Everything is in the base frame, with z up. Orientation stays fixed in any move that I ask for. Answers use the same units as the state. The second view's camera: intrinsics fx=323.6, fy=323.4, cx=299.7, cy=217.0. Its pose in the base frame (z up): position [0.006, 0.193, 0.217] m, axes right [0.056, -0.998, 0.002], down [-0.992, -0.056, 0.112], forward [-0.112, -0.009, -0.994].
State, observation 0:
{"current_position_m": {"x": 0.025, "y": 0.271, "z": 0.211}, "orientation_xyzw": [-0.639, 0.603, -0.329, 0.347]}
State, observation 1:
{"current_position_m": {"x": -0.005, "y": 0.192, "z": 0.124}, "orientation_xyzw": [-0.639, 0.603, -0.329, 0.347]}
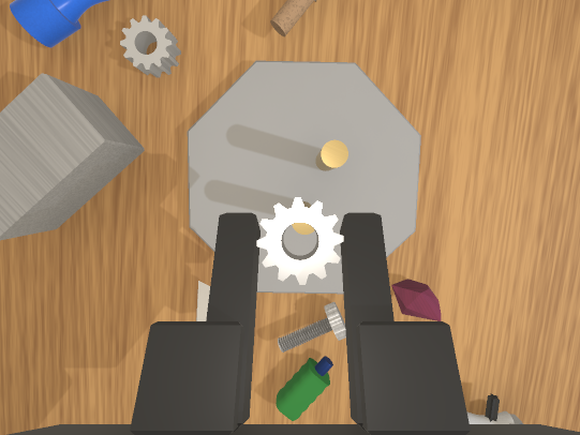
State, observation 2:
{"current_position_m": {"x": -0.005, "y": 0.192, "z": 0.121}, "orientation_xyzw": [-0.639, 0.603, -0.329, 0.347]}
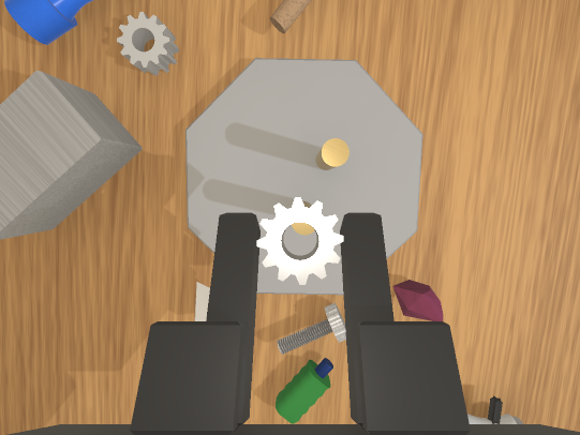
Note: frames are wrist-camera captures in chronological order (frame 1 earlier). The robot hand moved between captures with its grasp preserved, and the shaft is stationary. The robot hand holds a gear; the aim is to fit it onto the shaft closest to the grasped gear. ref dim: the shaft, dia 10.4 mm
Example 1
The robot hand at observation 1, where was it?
{"x": -0.005, "y": 0.192, "z": 0.124}
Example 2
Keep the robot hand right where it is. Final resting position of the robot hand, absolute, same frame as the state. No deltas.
{"x": -0.005, "y": 0.192, "z": 0.121}
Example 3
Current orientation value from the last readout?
[-0.639, 0.603, -0.329, 0.347]
